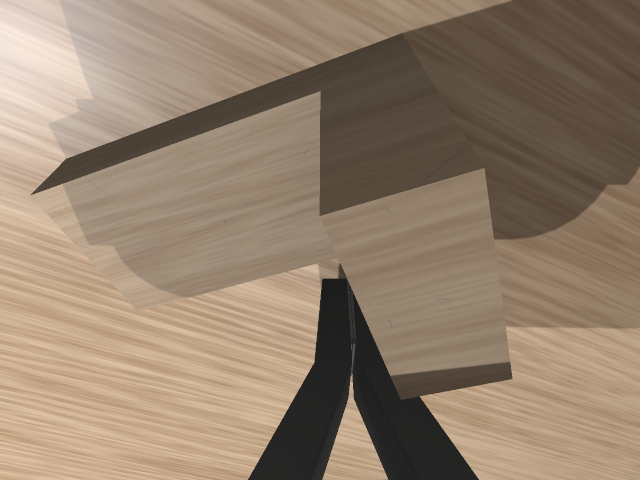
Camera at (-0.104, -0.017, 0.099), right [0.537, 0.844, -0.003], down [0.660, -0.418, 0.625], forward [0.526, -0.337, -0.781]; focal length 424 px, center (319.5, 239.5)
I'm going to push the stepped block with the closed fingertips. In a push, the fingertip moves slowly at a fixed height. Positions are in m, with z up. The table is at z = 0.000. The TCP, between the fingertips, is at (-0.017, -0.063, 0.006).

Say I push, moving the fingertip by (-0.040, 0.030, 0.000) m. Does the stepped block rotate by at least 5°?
Yes.

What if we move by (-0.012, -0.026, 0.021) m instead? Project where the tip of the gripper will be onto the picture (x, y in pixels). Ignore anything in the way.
(249, 363)

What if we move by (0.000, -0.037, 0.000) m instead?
(253, 339)

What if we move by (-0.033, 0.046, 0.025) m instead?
(473, 203)

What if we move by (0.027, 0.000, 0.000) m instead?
(386, 343)

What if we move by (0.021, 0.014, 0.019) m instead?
(426, 369)
